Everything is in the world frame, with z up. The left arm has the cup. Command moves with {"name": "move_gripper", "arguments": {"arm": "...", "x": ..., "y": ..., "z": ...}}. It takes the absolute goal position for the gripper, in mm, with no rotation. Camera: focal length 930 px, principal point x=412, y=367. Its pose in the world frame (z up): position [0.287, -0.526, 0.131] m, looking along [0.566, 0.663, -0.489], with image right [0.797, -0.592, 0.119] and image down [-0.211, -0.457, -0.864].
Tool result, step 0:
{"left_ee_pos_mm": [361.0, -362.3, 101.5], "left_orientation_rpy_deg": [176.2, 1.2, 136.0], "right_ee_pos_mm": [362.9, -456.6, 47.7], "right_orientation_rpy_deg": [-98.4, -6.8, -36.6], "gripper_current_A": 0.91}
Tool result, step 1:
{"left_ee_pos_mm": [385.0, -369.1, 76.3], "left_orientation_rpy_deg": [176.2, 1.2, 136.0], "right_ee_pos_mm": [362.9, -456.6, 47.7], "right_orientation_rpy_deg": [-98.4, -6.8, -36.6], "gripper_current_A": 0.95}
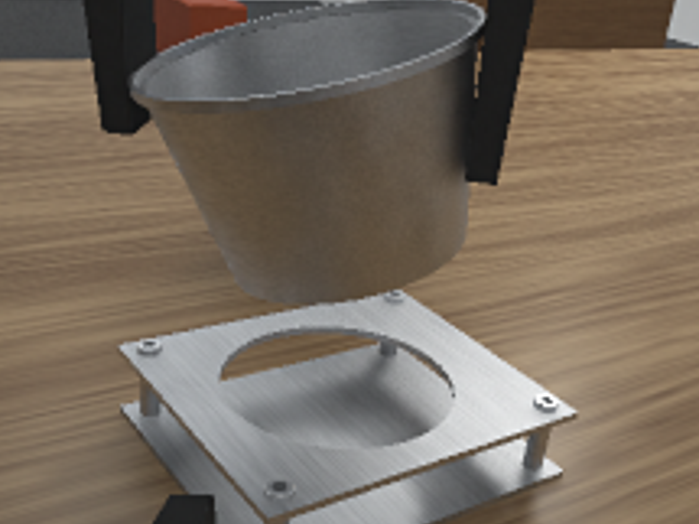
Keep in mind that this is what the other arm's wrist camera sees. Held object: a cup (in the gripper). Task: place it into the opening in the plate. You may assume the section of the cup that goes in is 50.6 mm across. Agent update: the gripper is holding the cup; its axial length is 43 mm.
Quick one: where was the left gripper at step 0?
[361.0, -362.3, 101.5]
